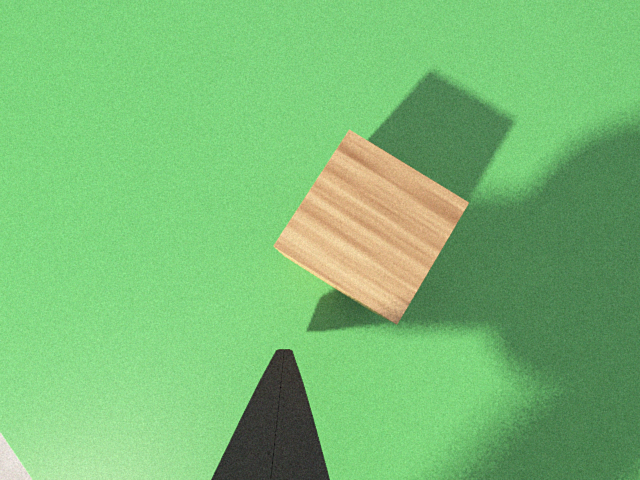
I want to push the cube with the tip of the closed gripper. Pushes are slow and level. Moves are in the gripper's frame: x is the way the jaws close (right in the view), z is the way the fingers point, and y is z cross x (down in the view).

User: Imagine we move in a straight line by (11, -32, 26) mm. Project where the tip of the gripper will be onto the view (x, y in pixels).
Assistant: (315, 248)

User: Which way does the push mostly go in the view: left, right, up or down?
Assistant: up

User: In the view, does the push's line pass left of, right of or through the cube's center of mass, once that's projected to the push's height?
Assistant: Left of it

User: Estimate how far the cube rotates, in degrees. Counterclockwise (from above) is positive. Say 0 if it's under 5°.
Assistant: -16

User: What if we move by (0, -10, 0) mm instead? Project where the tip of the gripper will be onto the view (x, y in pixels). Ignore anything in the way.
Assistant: (284, 336)

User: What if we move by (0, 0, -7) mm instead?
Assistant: (283, 372)

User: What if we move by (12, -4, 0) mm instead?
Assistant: (316, 349)

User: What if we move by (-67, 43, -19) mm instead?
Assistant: (114, 467)
